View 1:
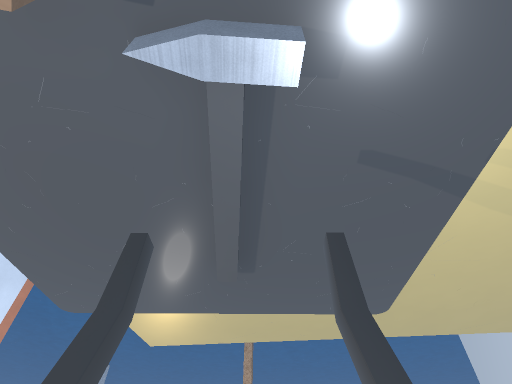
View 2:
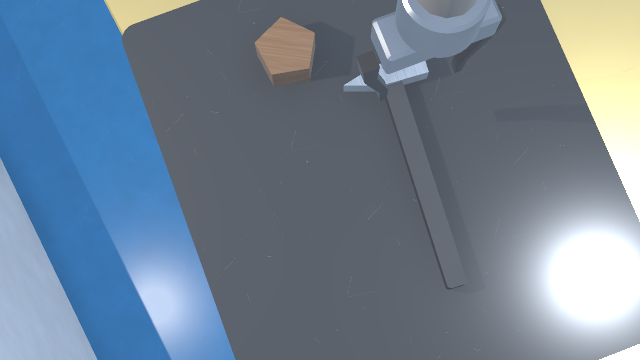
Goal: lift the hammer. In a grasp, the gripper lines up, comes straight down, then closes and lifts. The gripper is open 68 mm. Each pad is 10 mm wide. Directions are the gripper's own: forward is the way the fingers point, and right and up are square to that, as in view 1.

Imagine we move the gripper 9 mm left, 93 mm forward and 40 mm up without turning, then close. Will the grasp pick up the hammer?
No.

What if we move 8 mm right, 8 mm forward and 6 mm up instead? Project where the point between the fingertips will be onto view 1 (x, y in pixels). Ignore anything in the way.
(258, 214)

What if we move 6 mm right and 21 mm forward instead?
(254, 201)

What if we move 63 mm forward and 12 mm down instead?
(244, 162)

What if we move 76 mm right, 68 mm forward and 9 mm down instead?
(379, 150)

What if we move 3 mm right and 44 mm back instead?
(239, 363)

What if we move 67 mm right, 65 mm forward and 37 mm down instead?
(353, 190)

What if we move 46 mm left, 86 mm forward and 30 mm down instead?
(178, 161)
